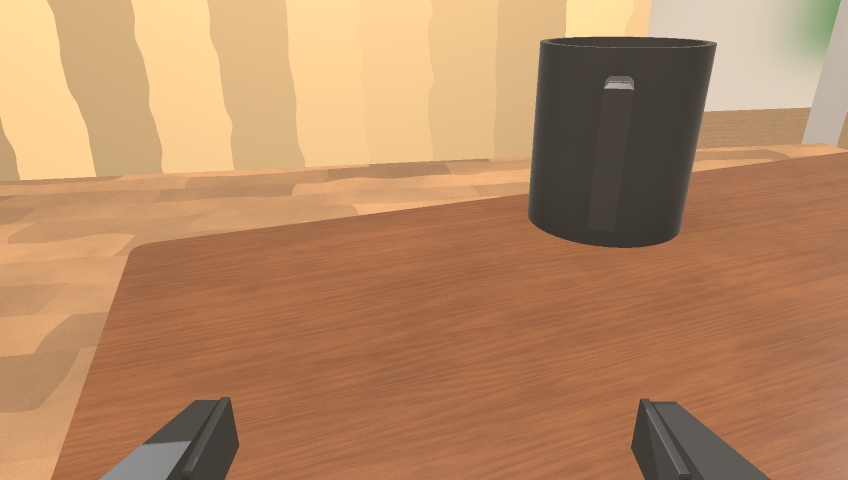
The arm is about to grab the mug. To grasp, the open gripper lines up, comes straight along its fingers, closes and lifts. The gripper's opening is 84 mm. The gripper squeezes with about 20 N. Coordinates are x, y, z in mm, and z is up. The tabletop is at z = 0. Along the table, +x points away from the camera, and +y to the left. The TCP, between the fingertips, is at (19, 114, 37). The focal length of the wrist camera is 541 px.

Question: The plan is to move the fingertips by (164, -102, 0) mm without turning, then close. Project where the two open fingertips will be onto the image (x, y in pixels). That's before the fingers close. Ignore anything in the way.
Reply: (552, 182) and (725, 181)

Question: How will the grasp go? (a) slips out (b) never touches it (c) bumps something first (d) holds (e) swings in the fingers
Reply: d
